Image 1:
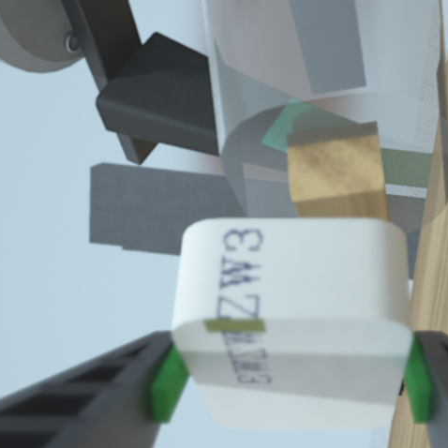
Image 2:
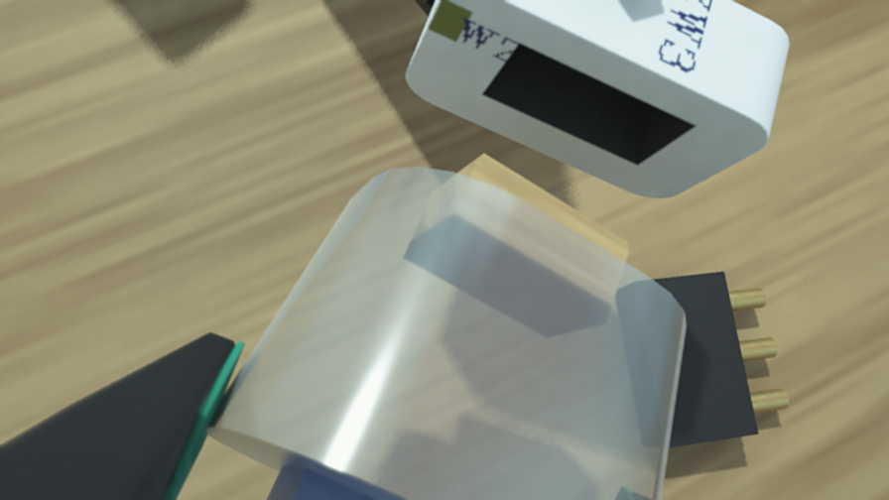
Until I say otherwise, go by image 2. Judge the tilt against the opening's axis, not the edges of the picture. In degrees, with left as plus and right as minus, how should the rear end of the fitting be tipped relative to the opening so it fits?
-3°

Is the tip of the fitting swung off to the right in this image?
Yes.

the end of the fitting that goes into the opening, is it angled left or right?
right

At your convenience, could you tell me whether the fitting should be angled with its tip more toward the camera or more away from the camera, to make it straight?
Toward

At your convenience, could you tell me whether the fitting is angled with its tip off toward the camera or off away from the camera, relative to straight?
Away

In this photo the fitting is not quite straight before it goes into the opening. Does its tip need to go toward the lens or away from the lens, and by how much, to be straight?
Toward the lens, 5°

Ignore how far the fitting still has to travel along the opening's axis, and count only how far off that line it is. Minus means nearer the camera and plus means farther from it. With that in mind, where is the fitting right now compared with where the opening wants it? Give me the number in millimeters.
+9 mm

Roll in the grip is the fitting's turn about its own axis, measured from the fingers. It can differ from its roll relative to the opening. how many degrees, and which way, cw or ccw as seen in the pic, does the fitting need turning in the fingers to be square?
8° ccw

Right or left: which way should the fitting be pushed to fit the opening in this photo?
It should be pushed to the right.

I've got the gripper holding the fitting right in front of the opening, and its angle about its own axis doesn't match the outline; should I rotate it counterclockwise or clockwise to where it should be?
Rotate it 8° counterclockwise.

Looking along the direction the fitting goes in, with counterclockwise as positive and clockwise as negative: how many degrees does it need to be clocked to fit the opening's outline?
8°

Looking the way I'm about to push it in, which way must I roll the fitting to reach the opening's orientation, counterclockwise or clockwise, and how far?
Counterclockwise, 8°.
